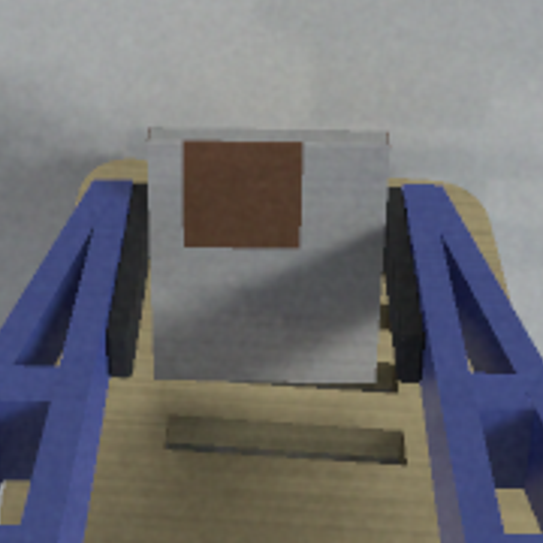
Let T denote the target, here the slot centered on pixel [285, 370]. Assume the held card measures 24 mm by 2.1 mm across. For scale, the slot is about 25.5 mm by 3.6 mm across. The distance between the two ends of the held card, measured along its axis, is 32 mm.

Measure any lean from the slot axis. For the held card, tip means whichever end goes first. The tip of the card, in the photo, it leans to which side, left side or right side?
right
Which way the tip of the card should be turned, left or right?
It should be turned to the left.
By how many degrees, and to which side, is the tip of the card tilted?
3.9° to the right
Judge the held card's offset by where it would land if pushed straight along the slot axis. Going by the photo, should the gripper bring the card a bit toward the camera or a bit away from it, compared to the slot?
A bit away from the camera, 3.3 mm.
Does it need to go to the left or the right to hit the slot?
right
